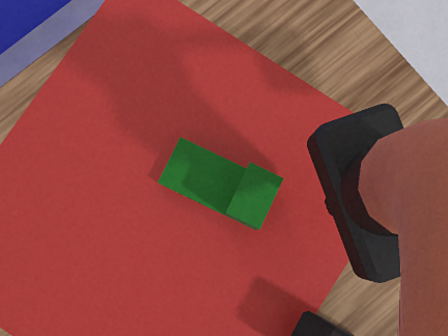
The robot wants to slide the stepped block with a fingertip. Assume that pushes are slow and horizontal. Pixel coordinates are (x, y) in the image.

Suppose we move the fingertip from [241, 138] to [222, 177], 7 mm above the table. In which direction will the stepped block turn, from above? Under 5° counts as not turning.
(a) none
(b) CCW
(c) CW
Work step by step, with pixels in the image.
In the image, it goes mostly down.
The center of mass is at [236, 190].
The push's line passes left of the center of mass.
Pushing down, left of the center of mass, turns it counterclockwise.
Answer: b
